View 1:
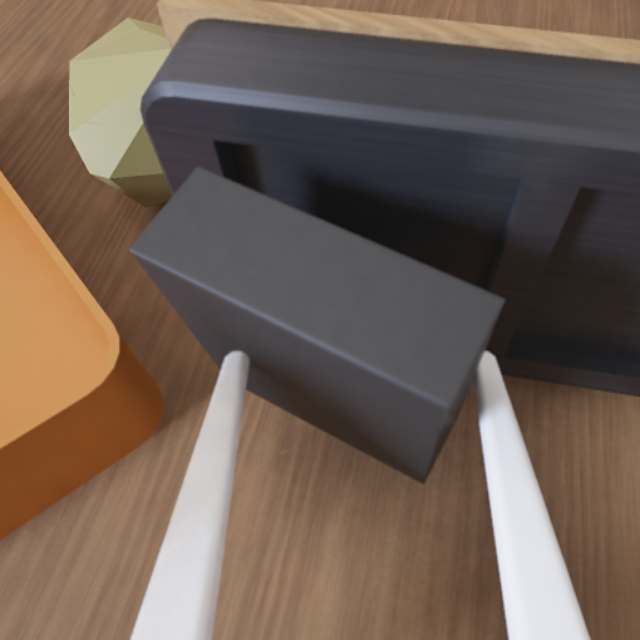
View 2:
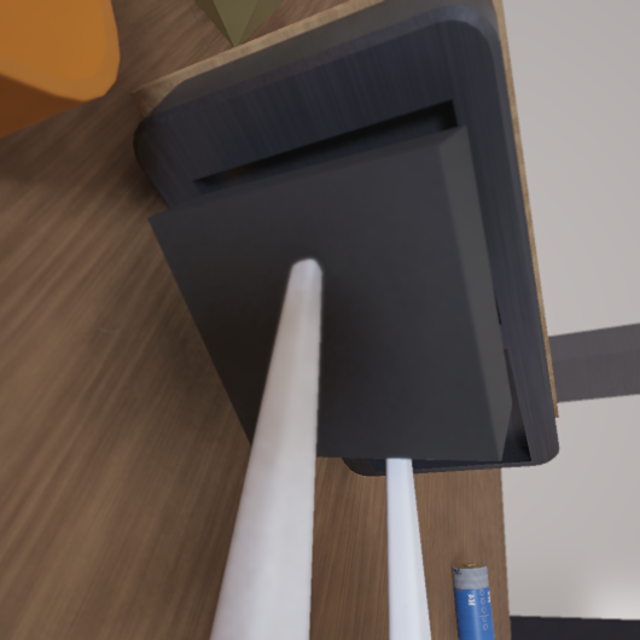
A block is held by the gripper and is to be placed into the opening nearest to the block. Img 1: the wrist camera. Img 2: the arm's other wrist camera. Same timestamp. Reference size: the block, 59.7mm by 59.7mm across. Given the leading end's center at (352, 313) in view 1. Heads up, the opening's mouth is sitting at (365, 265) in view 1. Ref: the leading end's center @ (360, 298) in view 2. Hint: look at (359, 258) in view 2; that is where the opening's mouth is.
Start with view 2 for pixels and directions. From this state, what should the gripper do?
Tilt the block's back end 15.3° to the right and 12.8° further from the camera, pivoting on its leading end. Shift the block 2 mm to the left and 1 mm further from the camera. Then guide it straight in.
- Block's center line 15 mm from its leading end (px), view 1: (317, 368)
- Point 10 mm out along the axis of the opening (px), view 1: (357, 298)
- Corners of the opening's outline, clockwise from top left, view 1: (212, 139), (527, 180), (469, 351), (263, 319)
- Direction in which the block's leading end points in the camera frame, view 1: [0.48, -0.82, 0.31]
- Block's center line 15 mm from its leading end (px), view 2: (334, 328)
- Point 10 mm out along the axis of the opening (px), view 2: (353, 283)
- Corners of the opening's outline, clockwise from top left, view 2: (191, 180), (452, 98), (501, 324), (302, 355)
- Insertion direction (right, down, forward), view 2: [0.13, -0.74, 0.66]
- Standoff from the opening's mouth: 16 mm
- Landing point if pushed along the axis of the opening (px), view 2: (368, 256)
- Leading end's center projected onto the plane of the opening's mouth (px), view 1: (365, 258)
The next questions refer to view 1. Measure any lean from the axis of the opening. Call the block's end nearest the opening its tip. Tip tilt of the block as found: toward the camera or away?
As found, the tip is tilted 10.2° toward the camera.
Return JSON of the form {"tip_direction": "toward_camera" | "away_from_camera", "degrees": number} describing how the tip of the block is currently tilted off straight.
{"tip_direction": "toward_camera", "degrees": 10.2}
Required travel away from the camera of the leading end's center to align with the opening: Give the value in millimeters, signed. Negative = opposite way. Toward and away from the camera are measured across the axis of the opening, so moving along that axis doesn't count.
+2
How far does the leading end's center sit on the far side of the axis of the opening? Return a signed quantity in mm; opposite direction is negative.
-2
